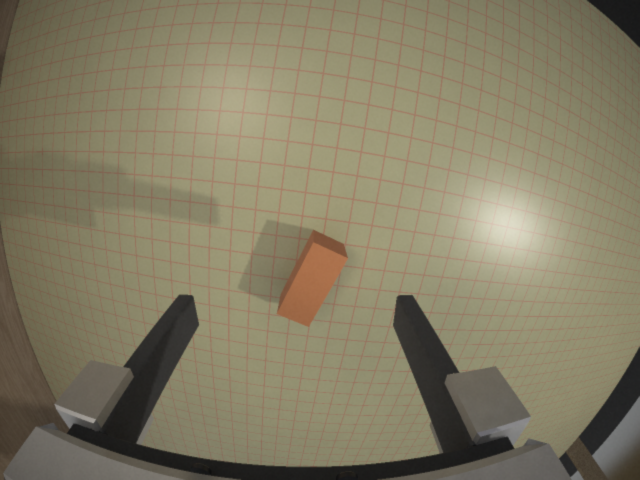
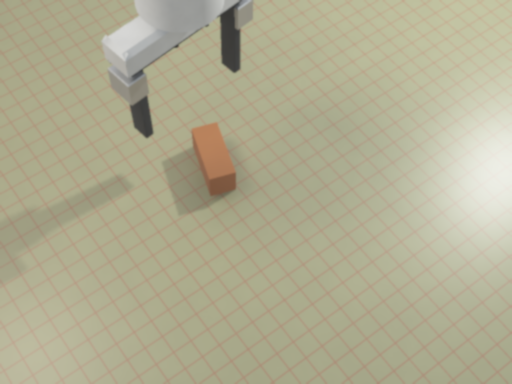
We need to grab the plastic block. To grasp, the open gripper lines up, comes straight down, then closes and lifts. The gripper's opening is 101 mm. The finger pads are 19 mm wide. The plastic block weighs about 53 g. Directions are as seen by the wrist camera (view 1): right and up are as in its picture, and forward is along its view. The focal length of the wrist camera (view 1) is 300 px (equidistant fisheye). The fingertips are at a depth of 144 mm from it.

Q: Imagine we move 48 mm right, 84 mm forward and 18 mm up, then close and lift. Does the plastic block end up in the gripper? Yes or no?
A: No
